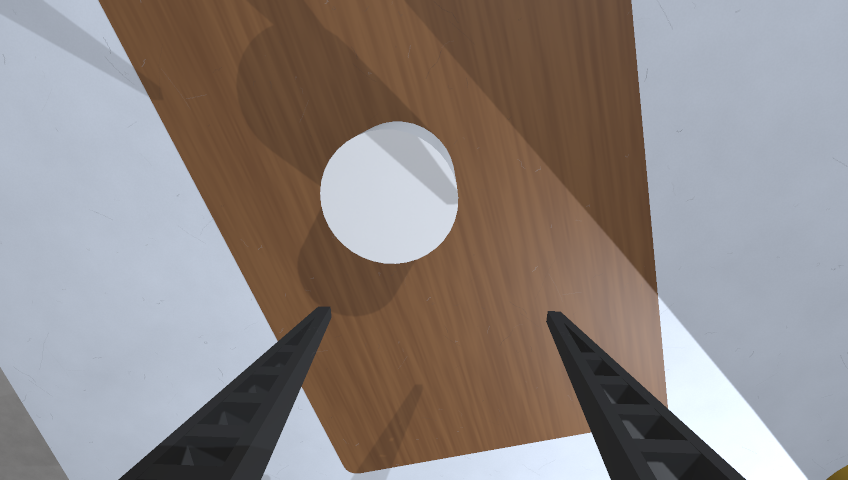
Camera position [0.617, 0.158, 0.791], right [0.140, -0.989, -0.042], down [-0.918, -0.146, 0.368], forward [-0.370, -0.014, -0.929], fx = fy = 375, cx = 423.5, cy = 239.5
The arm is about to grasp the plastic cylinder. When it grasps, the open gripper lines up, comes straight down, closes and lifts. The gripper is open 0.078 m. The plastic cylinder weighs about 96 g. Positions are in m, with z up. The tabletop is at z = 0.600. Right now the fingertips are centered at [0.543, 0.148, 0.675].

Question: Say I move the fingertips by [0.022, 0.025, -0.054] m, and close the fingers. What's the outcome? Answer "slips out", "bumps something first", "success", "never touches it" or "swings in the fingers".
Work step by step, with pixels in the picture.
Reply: Open fingertips: [311, 203] and [476, 205]
Their height above the table: 0.022 m
Way in: clear.
The fingers overlap it by 0.019 m from their tips.
Width at the pads: 0.056 m
Once gripped, the pads press on it about 10° from head-on.
Weight: about 96 g
Center of mass: [394, 189], 0.007 m horizontally from the middle of where it's gripped
The pads can hold that.
Answer: success

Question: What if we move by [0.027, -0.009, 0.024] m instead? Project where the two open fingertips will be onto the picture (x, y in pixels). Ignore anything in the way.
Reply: [342, 281] and [628, 286]

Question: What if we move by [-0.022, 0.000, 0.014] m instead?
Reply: [317, 386] and [541, 393]

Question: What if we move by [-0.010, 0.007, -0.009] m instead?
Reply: [318, 317] and [516, 322]

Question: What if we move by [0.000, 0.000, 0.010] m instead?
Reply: [323, 327] and [554, 332]

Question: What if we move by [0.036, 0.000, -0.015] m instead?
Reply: [346, 206] and [562, 208]

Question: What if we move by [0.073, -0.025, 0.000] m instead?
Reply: [428, 113] and [701, 113]

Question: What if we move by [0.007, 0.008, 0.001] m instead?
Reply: [308, 292] and [529, 297]
